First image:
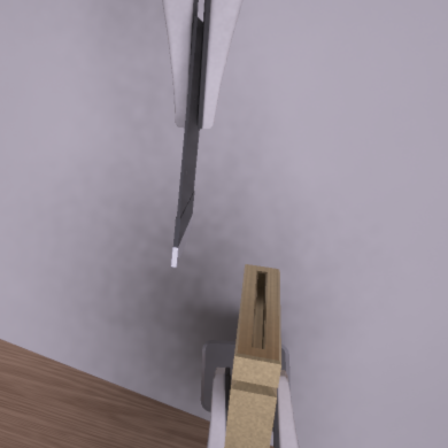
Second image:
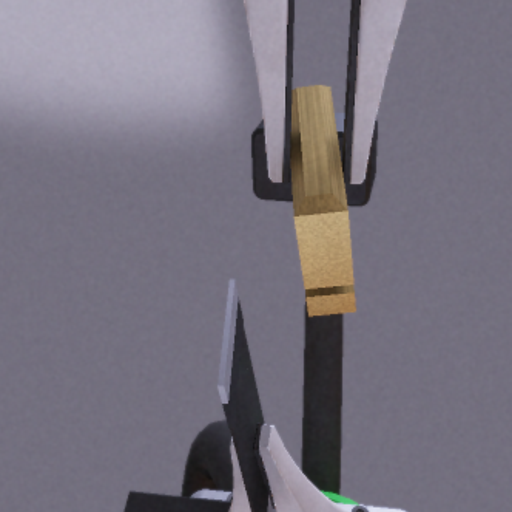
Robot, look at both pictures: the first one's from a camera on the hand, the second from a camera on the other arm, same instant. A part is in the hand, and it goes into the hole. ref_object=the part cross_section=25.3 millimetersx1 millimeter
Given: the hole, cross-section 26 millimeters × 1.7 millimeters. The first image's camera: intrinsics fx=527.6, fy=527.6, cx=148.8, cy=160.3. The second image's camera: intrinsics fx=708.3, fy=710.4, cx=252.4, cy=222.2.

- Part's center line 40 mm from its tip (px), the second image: [261, 474]
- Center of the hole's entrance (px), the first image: [260, 305]
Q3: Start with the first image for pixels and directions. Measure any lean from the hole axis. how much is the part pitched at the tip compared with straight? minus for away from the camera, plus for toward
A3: +7.6°
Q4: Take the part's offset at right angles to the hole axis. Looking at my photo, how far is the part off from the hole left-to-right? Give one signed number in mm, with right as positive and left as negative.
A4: -16.9 mm
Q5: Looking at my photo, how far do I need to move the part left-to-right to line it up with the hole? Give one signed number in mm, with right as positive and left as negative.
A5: +16.9 mm
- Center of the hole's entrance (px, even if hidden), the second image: [325, 245]
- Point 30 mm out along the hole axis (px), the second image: [337, 349]
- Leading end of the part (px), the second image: [226, 328]
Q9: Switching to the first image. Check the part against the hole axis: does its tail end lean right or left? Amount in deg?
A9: Right, 0.5°
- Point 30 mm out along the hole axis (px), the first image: [279, 155]
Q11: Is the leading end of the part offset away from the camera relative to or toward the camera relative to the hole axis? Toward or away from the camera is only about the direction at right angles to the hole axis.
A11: Away
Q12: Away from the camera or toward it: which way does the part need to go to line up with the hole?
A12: toward
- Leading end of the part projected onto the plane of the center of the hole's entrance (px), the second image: [224, 317]
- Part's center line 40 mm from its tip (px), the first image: [198, 63]
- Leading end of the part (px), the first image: [182, 246]
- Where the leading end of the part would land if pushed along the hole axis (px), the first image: [181, 257]
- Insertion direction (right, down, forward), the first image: [-0.04, 0.95, 0.30]
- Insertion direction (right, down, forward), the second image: [-0.15, -0.73, -0.67]
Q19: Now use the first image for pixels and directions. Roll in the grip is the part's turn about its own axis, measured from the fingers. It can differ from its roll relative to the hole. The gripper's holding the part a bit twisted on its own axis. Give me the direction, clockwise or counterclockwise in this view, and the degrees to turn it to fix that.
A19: Counterclockwise, 8.2°
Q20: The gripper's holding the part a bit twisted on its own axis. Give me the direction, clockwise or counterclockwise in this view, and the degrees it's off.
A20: Clockwise, 8.2°
